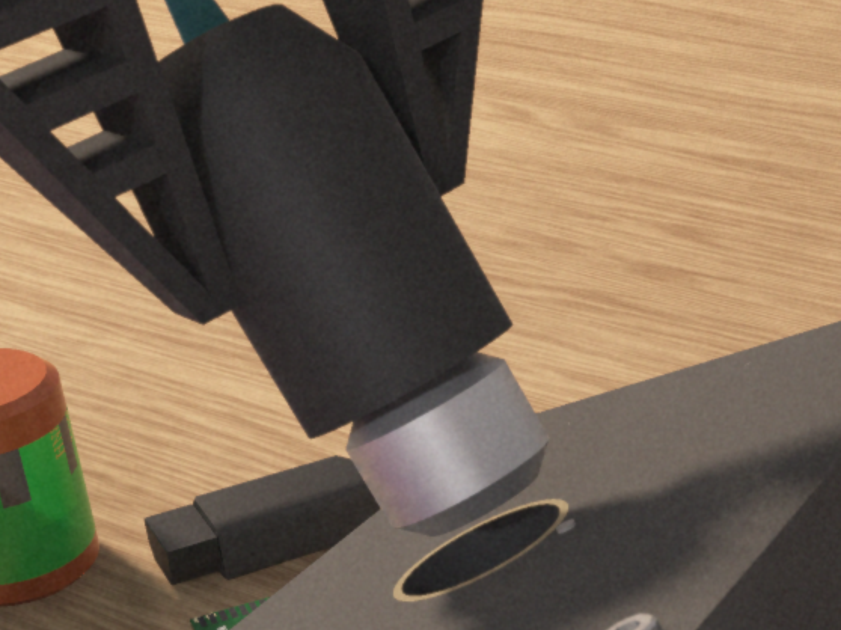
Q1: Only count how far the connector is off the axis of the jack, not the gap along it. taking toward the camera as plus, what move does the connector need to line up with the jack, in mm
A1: -5.5 mm
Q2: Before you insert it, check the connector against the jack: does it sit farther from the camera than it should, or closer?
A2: Closer
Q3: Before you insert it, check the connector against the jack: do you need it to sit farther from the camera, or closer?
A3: Farther
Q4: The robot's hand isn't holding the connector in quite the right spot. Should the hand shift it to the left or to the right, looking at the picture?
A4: It should shift it to the left.
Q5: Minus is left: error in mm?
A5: 2.4 mm
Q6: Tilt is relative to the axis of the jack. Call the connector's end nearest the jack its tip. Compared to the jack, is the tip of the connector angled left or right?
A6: Right.
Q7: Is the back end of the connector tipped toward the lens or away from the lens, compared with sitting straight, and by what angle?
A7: Away from the lens, 4.3°
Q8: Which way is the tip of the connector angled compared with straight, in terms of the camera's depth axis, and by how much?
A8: Toward the camera, 4.3°
